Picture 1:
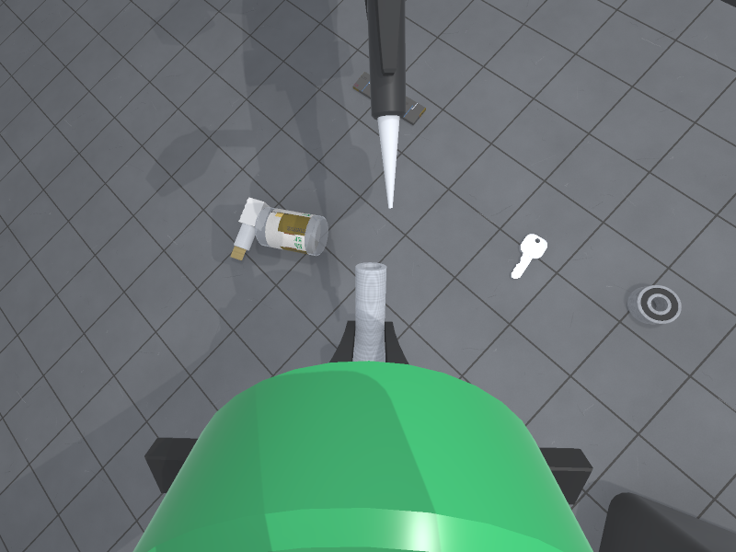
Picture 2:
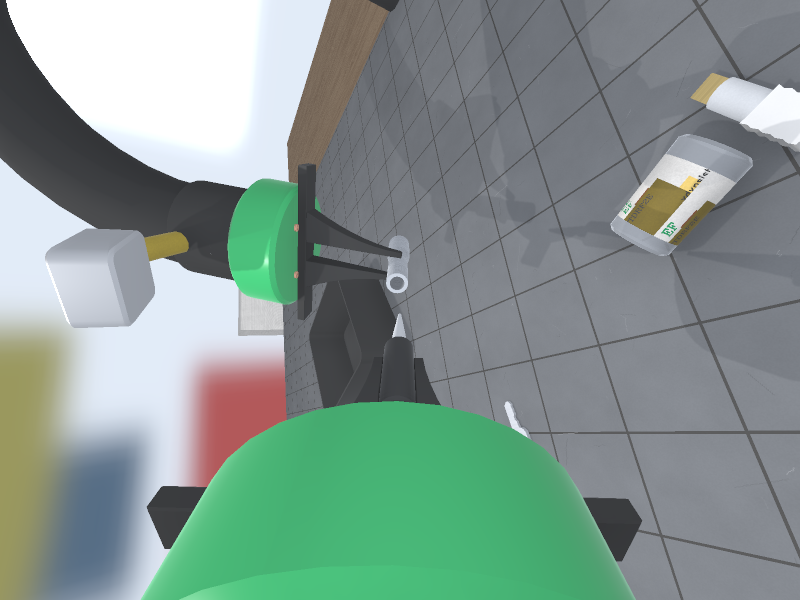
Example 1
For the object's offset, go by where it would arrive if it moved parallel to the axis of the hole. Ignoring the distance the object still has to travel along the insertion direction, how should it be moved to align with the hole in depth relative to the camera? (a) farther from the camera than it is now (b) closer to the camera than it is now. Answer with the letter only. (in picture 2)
b
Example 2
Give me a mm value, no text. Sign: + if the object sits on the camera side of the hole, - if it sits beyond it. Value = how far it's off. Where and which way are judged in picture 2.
-8
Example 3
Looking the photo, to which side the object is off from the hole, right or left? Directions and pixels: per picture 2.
Right
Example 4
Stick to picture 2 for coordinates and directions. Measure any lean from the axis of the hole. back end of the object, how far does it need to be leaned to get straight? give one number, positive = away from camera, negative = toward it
+4°
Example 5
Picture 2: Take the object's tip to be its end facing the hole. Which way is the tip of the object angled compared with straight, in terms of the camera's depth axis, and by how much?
Away from the camera, 4°
